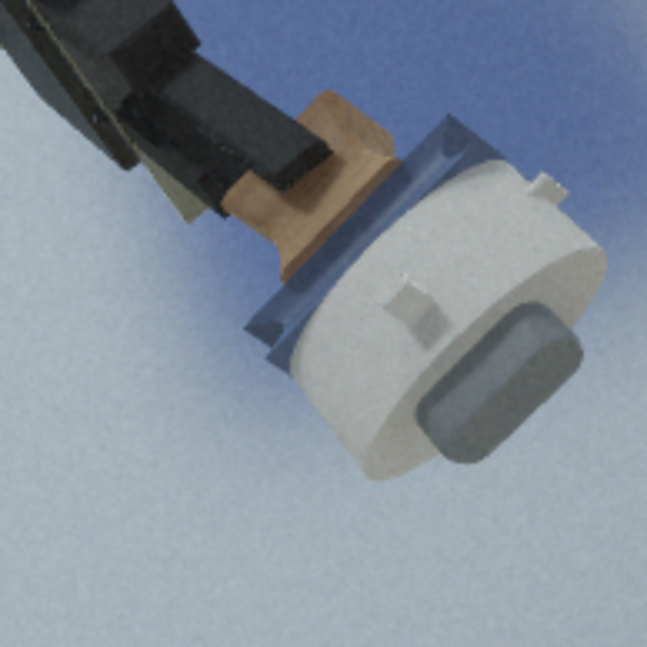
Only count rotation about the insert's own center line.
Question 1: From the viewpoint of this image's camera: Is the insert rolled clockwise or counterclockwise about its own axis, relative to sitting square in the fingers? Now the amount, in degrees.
counterclockwise, 16°
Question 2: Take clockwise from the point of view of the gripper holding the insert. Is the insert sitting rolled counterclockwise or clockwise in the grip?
clockwise
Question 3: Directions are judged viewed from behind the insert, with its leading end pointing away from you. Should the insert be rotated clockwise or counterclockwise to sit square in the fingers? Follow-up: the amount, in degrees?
counterclockwise, 16°
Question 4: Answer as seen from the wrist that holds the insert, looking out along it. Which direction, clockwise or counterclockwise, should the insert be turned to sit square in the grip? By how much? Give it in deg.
counterclockwise, 16°
